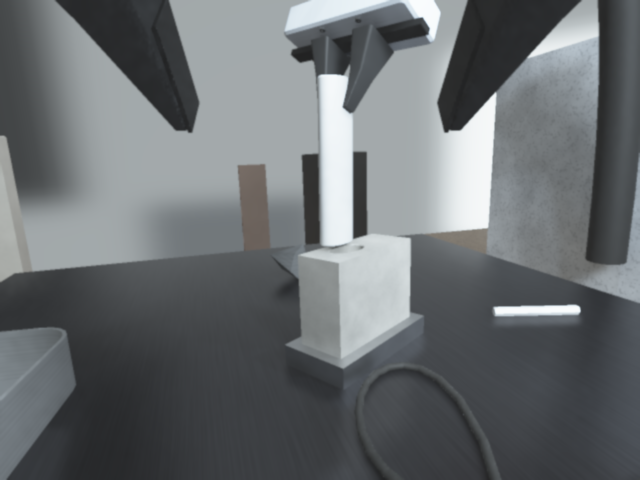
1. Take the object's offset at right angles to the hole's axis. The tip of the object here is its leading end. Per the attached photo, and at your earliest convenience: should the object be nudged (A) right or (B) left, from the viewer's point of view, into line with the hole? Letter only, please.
A
